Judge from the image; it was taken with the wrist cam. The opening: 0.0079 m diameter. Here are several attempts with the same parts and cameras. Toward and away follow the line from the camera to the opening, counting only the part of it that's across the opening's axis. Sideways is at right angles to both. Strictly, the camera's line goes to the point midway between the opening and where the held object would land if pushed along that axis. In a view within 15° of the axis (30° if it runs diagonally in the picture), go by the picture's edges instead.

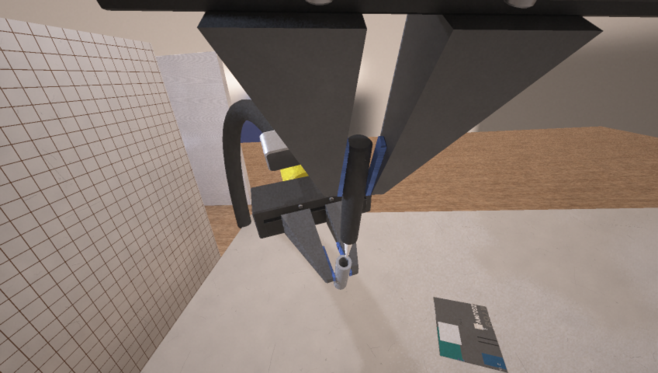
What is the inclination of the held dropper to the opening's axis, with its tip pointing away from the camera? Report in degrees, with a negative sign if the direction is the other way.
-1
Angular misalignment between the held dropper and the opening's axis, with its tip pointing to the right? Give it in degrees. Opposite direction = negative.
2
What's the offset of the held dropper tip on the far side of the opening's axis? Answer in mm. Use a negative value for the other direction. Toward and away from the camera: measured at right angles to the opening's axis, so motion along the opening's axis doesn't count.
-1
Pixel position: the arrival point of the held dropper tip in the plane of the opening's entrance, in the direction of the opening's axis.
[345, 263]
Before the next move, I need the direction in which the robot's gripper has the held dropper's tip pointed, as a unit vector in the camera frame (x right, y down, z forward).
[0.01, 0.67, 0.74]

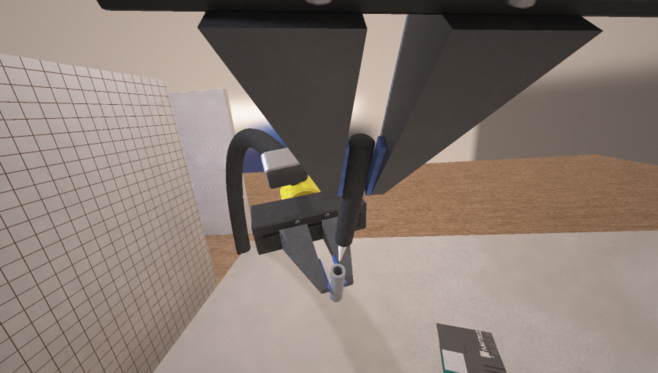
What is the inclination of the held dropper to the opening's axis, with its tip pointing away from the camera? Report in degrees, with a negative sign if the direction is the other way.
4
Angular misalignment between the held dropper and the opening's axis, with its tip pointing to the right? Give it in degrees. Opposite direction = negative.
-3
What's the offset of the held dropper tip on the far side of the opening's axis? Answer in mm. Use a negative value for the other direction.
-5
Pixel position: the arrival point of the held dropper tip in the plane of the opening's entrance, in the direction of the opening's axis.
[338, 276]
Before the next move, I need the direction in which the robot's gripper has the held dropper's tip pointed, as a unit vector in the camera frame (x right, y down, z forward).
[-0.06, 0.70, 0.71]

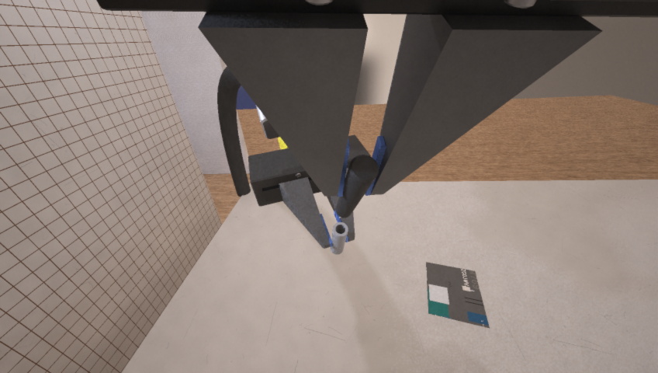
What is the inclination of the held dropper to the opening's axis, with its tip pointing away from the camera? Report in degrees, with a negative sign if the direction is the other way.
15
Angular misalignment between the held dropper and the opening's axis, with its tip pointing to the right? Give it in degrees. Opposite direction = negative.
-3
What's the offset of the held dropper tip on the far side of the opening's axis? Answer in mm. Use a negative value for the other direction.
7
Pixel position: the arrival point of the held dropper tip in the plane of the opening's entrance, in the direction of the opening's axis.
[339, 220]
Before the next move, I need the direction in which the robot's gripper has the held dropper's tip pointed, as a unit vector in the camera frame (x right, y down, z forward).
[-0.04, 0.30, 0.95]

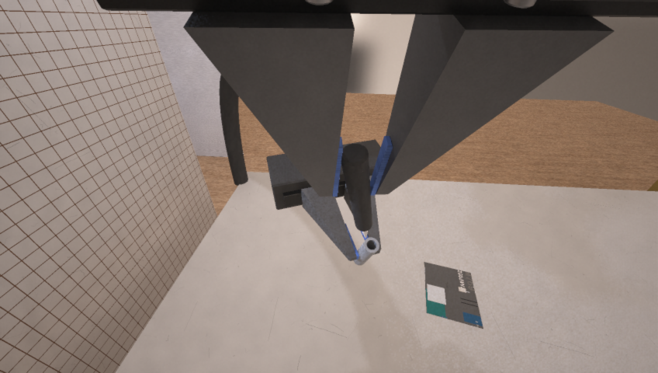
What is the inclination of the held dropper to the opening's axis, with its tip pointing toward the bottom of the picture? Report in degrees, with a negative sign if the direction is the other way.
0
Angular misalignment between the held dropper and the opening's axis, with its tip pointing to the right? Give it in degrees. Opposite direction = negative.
16
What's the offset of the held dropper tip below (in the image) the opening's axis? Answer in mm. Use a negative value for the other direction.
-4
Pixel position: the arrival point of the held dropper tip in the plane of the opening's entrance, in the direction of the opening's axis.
[363, 239]
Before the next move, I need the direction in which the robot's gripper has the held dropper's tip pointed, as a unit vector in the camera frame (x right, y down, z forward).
[0.18, 0.50, 0.85]

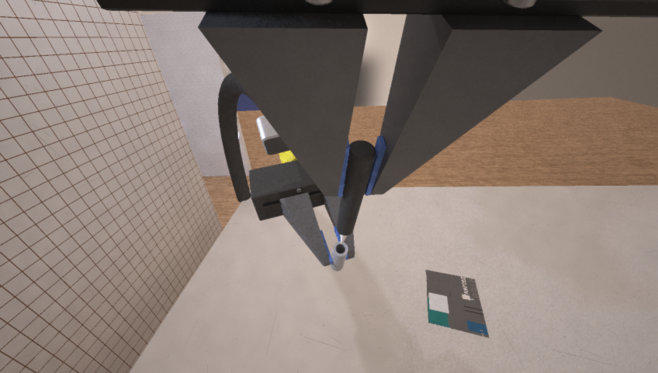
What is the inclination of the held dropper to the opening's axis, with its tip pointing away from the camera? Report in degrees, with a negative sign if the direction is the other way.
0
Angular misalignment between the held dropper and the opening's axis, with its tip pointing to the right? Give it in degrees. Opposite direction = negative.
0
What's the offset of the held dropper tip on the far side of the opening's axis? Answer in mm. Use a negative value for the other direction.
0
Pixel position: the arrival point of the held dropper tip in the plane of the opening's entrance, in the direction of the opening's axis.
[340, 248]
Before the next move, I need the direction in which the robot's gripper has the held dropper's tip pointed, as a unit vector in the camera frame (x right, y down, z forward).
[-0.03, 0.56, 0.83]

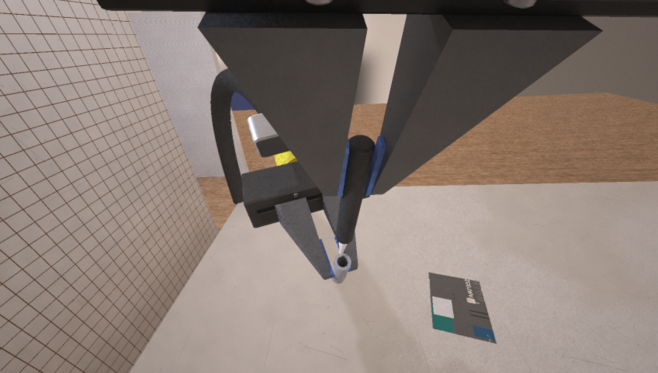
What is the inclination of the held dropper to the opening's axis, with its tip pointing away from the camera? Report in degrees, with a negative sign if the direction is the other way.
-8
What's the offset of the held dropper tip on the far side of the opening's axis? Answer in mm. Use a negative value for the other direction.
3
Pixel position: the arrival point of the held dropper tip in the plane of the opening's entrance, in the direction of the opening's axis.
[340, 255]
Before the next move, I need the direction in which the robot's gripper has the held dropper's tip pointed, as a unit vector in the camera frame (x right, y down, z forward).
[-0.04, 0.66, 0.75]

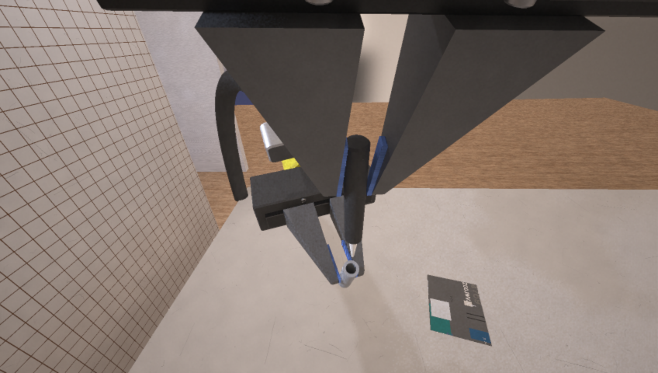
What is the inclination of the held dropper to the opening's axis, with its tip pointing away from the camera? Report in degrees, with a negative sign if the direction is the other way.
-5
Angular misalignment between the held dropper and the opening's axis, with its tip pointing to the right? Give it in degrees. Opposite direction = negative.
10
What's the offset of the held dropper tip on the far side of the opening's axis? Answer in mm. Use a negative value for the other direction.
6
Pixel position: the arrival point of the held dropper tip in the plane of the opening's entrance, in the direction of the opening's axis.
[351, 259]
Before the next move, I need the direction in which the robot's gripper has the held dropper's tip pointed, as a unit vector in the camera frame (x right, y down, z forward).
[0.06, 0.67, 0.74]

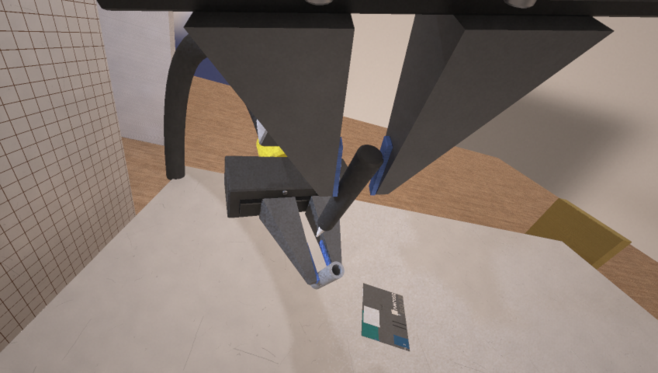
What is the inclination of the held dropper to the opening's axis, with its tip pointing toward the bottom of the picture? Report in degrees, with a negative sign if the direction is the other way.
-3
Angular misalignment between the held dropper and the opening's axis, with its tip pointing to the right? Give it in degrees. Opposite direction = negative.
8
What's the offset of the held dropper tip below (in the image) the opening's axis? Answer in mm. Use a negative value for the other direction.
-22
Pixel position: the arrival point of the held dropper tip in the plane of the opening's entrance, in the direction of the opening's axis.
[316, 237]
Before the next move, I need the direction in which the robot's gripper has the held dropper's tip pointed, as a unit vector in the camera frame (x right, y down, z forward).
[-0.25, 0.48, 0.84]
